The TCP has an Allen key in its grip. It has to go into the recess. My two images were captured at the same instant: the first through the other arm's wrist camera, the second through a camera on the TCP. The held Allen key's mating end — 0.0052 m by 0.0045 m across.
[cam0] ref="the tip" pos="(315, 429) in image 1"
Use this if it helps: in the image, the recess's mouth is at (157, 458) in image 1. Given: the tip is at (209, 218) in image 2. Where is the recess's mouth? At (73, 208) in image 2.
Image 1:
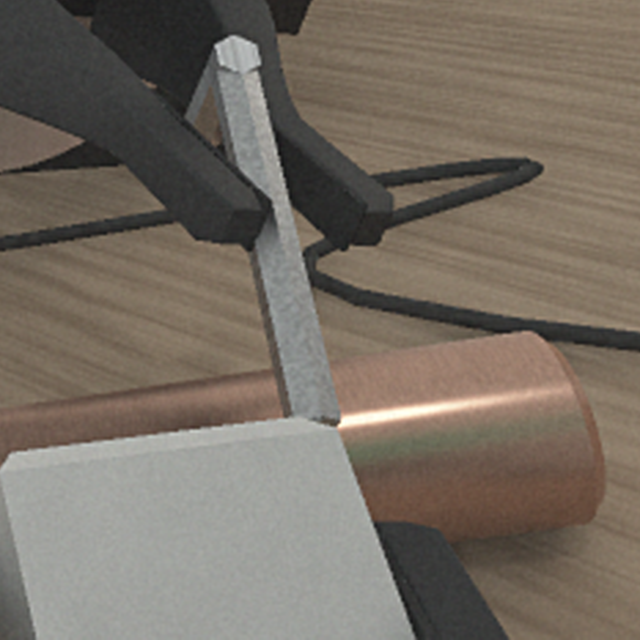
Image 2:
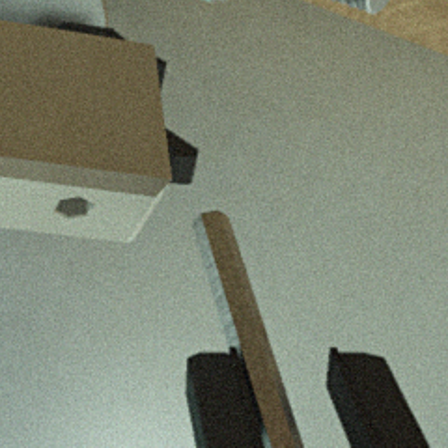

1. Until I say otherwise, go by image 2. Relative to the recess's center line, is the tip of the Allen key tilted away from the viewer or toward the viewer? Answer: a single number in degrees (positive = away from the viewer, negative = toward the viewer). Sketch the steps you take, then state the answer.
Tip at (209, 218)
20 mm back along its center line: (253, 360)
If it were straight, that would be at (232, 360)
The difference has a component of 3.2 px away from the viewer
At about 3.38 px/mm, that's 3.2 / 3.38 = 0.9 mm
Its tail end leans asin(0.9 / 20) = 3° that way, so its tip points toward the viewer
Final answer: -3
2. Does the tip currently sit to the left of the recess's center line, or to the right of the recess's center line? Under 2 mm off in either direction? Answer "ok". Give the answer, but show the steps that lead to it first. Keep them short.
Tip at (209, 218), recess at (73, 208)
Gap along the axis ≈ 2.2 mm
Pushed straight in, it lands at (207, 204)
Its miss has a component of 133.3 px to the right
Scale that way ≈ 7.16 px/mm
Offset = 133.3 / 7.16 = 18.6 mm
Final answer: Right
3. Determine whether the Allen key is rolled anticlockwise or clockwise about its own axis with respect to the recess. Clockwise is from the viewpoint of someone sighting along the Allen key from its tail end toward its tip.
Clockwise
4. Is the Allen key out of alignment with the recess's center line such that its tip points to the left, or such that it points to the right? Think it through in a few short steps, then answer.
Tip at (209, 218)
20 mm back along its center line: (253, 360)
If it were straight, that would be at (232, 360)
The difference has a component of 21.9 px to the right
At about 8.16 px/mm, that's 21.9 / 8.16 = 2.7 mm
Its tail end leans asin(2.7 / 20) = 8° that way, so its tip points to the left
Final answer: Left
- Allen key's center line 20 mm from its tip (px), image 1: (270, 235)
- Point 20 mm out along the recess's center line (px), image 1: (96, 249)
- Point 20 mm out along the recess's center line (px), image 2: (80, 346)
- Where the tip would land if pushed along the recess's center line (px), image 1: (323, 452)
